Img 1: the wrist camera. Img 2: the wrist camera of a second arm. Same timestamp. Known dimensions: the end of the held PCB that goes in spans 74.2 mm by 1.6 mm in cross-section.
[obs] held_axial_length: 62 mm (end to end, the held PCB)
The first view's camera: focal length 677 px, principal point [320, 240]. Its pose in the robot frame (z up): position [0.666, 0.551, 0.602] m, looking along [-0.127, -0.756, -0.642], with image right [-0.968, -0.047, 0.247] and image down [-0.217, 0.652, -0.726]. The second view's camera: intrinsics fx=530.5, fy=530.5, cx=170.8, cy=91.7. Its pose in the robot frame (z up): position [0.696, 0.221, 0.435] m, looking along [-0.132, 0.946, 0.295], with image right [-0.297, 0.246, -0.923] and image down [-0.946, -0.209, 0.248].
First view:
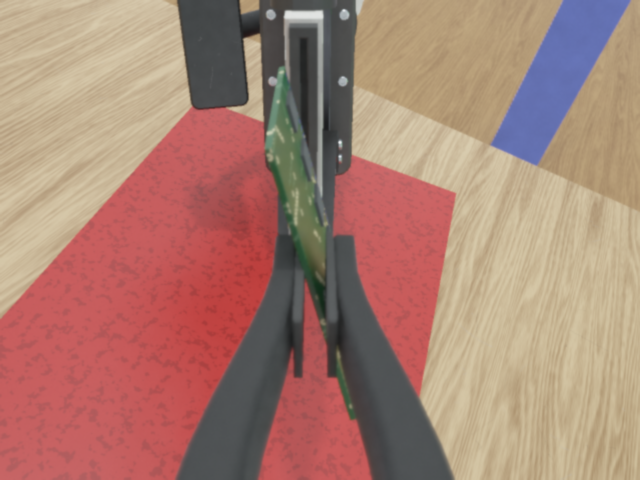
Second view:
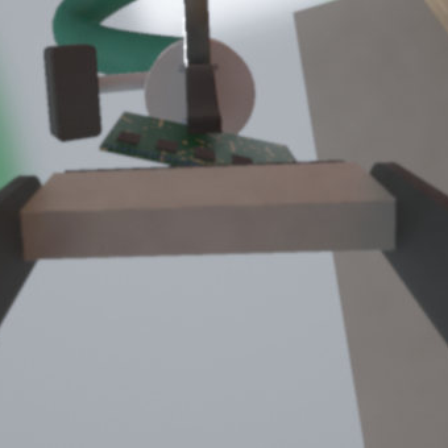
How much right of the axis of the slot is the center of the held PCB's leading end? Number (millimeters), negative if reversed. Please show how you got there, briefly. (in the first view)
Leading end at [315, 184], slot at [304, 155]
Gap along the axis ≈ 19.4 mm
Pushed straight in, it lands at [315, 160]
Its miss has a component of 11.3 px right
Scale that way ≈ 3.05 px/mm
Offset = 11.3 / 3.05 = 3.7 mm
=> +3.7
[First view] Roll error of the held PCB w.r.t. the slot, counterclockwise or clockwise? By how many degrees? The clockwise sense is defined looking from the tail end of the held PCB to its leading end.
15° counterclockwise
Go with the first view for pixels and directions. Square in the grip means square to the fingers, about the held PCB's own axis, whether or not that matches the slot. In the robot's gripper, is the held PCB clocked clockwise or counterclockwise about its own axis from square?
Counterclockwise
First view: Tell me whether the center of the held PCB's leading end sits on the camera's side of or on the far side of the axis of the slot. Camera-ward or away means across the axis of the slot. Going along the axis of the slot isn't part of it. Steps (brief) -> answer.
The first view: leading end at [315, 184], slot at [304, 155]
The second view: leading end at [208, 171], slot at [203, 179]
Let g be the gap along the axis, d the offset away from the first view's camera, and s the offset to the right in the first view
s ≈ 3.7 mm
In the first view it looks 8.7 mm out along the axis: 0.37 g + 0.93 d - 0.02 s = 8.7
In the second view it looks 1.8 mm across the axis (right is positive): 1.0 d + 0.02 s = 1.8
Solving: g = 19.4 mm, d = 1.7 mm
=> Far side
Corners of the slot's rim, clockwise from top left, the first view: [299, 42], [307, 42], [308, 251], [301, 251]
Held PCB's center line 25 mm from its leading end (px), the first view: [315, 223]
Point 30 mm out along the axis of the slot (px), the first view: [302, 194]
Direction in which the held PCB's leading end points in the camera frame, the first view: [-0.01, -0.48, 0.88]
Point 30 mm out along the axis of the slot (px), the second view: [201, 152]
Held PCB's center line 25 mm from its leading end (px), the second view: [206, 151]
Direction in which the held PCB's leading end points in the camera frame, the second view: [-0.05, 0.15, -0.99]
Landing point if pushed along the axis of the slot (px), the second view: [209, 191]
